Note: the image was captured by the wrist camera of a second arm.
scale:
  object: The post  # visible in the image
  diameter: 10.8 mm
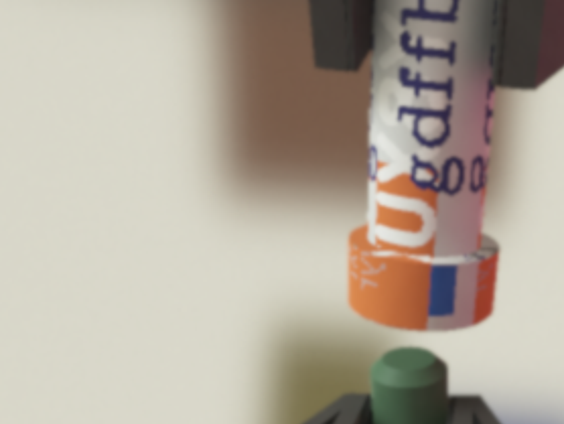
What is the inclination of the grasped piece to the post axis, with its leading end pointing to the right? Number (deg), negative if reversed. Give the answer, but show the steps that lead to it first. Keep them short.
Leading end at [421, 304]
30 mm back along its center line: [435, 41]
If it were straight, that would be at [412, 41]
The difference has a component of 24.1 px to the right
At about 9.38 px/mm, that's 24.1 / 9.38 = 2.6 mm
Its back end leans asin(2.6 / 30) = 5° that way, so its leading end points to the left
Answer: -5

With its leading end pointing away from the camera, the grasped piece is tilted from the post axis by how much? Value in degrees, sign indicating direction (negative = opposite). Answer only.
-2

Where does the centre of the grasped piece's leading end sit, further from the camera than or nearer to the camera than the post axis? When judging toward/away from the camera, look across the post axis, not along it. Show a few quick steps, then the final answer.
Leading end at [421, 304], post at [408, 357]
Gap along the axis ≈ 9.2 mm
Pushed straight on, it lands at [423, 369]
Its miss has a component of 12.5 px nearer to the camera
Scale that way ≈ 3.34 px/mm
Offset = 12.5 / 3.34 = 3.7 mm
Answer: nearer

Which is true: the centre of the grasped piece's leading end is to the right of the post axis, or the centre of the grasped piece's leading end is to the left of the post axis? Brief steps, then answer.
Leading end at [421, 304], post at [408, 357]
Gap along the axis ≈ 9.2 mm
Pushed straight on, it lands at [423, 369]
Its miss has a component of 14.4 px to the right
Scale that way ≈ 7.48 px/mm
Offset = 14.4 / 7.48 = 1.9 mm
Answer: right
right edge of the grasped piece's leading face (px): [492, 308]
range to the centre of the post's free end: 10.1 cm
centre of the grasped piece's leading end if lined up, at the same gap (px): [405, 294]
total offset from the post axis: 4.2 mm
